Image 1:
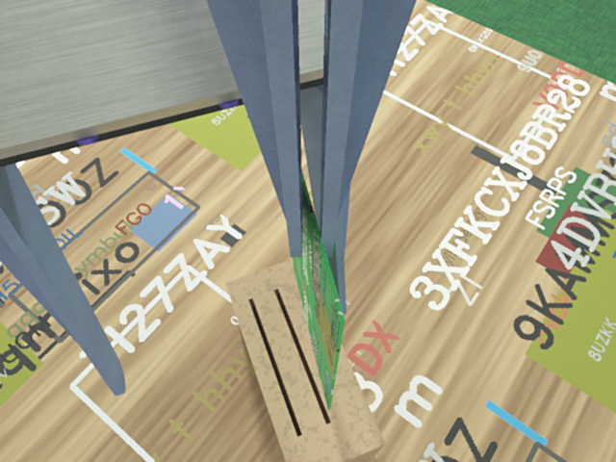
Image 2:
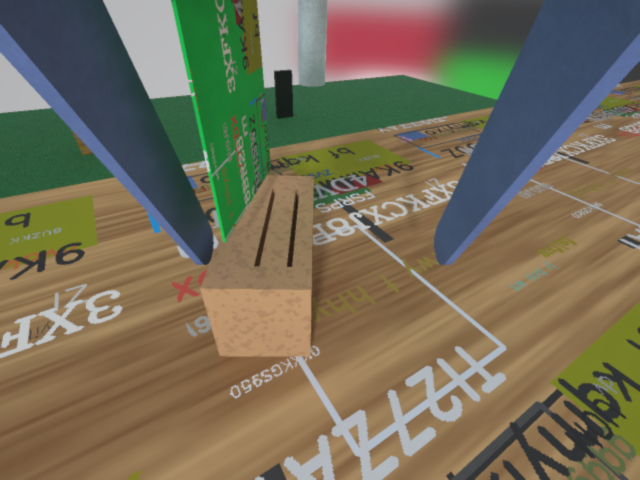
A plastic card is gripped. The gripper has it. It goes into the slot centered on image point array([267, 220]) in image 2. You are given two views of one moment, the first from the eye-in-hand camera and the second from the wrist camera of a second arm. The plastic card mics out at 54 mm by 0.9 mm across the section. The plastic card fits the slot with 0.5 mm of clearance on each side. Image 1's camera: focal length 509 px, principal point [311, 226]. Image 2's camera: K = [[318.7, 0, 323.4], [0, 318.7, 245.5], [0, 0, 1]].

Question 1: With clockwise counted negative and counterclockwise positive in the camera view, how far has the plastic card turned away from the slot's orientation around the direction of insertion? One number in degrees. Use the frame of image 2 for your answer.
-8.2°
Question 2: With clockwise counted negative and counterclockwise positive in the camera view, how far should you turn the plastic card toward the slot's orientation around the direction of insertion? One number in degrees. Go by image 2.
+8.2°
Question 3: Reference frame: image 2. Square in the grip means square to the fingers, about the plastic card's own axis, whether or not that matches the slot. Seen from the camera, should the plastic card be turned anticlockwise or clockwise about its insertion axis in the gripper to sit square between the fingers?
Clockwise
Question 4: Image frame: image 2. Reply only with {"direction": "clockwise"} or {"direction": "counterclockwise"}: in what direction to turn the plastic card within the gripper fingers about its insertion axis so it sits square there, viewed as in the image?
{"direction": "clockwise"}
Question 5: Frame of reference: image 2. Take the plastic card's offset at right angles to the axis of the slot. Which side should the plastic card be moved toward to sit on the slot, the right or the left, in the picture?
right
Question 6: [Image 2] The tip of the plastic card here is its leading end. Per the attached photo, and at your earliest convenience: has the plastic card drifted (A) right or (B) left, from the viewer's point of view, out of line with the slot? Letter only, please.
B
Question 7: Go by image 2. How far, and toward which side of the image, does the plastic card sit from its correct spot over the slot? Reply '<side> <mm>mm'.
left 5.1mm
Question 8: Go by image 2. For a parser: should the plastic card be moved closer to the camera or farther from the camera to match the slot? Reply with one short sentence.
It should be moved farther from the camera.
